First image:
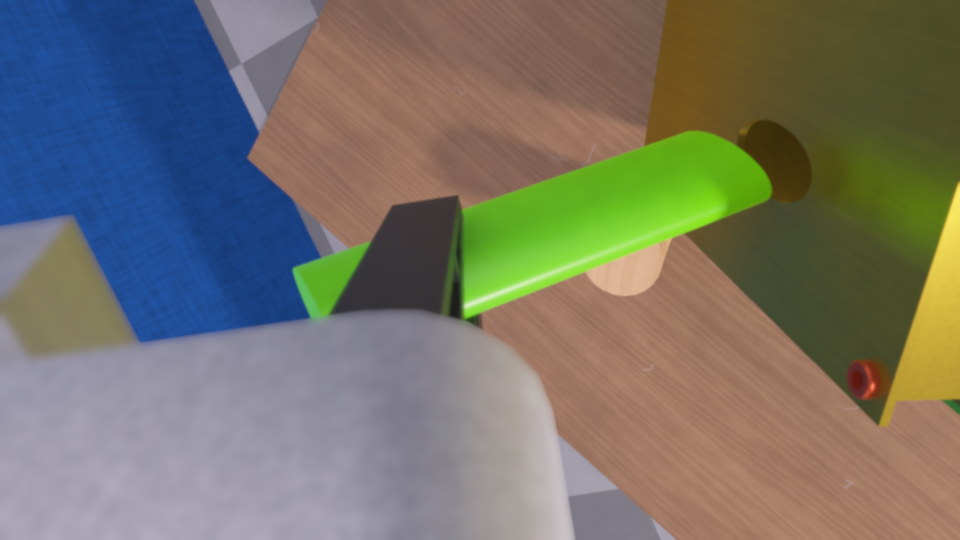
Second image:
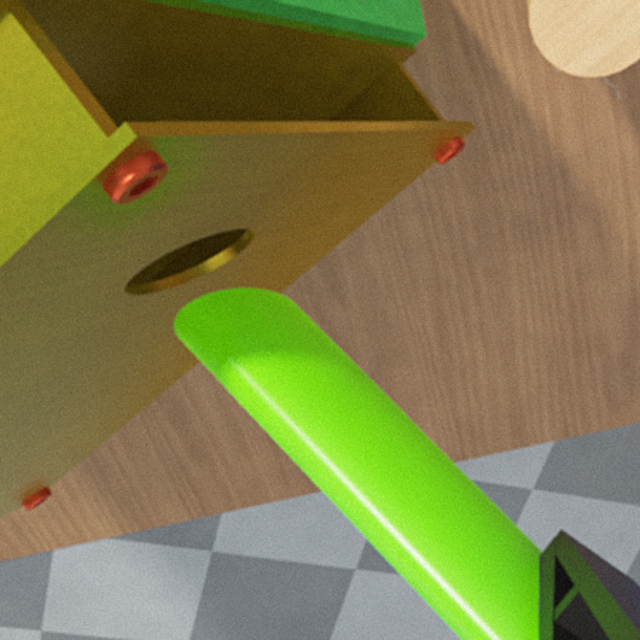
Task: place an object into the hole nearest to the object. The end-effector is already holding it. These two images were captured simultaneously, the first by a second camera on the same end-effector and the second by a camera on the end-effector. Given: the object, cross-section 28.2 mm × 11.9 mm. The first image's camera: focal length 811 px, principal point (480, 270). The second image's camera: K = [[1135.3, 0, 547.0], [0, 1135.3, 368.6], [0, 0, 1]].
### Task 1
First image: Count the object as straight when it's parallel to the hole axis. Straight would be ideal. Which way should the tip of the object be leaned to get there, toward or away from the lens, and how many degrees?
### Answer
Toward the lens, 11°

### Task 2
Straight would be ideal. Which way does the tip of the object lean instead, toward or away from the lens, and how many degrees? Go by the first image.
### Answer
Away from the lens, 11°

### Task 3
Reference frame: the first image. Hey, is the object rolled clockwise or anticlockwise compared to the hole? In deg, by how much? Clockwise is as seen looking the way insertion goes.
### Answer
clockwise, 4 degrees

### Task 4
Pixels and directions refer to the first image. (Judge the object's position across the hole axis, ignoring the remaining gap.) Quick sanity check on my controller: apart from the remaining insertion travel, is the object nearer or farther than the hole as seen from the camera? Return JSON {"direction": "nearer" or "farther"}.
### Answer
{"direction": "nearer"}

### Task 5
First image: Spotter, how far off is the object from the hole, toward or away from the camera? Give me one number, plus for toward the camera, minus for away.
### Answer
+1.4 mm

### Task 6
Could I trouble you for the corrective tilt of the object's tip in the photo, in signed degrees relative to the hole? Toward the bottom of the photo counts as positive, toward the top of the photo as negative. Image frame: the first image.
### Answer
+18°

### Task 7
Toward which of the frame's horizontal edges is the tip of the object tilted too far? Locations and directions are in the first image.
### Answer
Toward the top edge
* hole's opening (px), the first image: (771, 159)
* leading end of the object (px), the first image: (721, 165)
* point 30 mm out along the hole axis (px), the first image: (629, 156)
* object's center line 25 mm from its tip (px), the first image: (614, 204)
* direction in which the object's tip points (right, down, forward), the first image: [0.90, -0.33, 0.29]
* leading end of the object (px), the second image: (242, 321)
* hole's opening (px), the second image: (194, 261)
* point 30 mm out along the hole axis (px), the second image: (322, 426)
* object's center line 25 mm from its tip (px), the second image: (356, 440)
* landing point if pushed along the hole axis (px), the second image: (192, 258)
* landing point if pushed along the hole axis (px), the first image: (774, 167)

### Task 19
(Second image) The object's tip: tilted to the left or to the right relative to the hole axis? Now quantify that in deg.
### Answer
left, 5 degrees

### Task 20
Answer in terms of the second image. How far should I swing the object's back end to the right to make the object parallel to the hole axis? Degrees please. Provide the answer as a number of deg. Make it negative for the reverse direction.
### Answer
-5

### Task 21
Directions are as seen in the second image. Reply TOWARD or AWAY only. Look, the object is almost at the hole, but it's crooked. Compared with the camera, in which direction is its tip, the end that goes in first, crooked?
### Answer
AWAY
